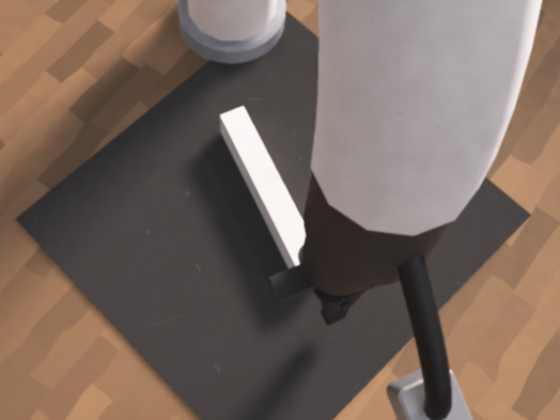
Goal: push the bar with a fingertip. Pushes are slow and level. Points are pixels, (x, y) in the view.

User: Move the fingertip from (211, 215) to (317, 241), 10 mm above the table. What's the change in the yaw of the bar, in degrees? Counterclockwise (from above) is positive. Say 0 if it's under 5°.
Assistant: 22
